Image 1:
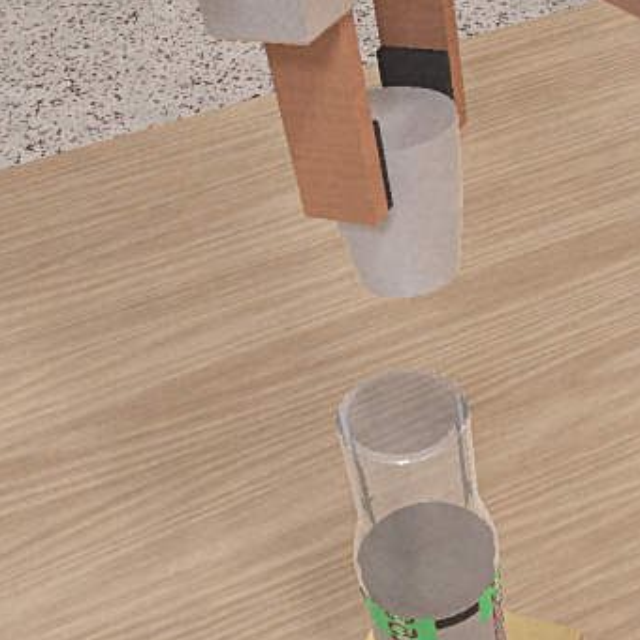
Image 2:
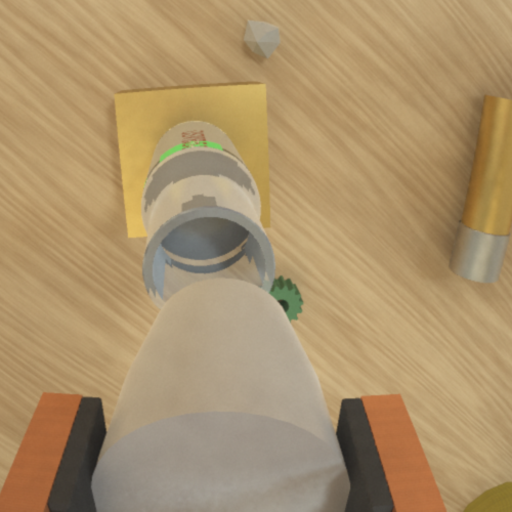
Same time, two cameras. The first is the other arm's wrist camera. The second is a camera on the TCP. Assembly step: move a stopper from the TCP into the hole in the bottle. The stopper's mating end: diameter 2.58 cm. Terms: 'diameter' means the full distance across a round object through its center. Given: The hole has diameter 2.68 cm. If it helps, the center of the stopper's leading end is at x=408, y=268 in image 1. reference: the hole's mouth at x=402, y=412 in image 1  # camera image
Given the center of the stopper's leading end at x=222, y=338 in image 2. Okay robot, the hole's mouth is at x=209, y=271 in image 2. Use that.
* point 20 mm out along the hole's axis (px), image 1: x=391, y=350
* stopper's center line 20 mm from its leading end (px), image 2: x=221, y=427
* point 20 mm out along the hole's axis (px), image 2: x=214, y=309
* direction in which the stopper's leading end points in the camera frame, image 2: [0.03, -0.38, 0.92]
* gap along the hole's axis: 44.7 mm
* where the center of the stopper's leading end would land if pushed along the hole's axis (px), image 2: x=207, y=242
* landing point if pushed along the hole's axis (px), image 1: x=430, y=418
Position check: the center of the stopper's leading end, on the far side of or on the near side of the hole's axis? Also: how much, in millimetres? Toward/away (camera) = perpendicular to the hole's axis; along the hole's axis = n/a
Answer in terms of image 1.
3.5 mm to the near side
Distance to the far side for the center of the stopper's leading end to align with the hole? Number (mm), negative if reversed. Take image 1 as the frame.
3.5
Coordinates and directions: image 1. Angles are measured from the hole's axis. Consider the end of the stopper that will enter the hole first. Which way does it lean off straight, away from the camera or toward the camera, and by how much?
Toward the camera, 6°
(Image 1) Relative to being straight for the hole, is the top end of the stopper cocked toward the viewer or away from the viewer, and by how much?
Away from the viewer, 6°
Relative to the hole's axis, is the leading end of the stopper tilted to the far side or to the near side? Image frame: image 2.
near side
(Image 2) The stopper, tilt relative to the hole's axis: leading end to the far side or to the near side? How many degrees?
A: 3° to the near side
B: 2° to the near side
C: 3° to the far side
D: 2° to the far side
A
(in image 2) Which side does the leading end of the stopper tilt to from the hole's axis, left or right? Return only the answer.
right
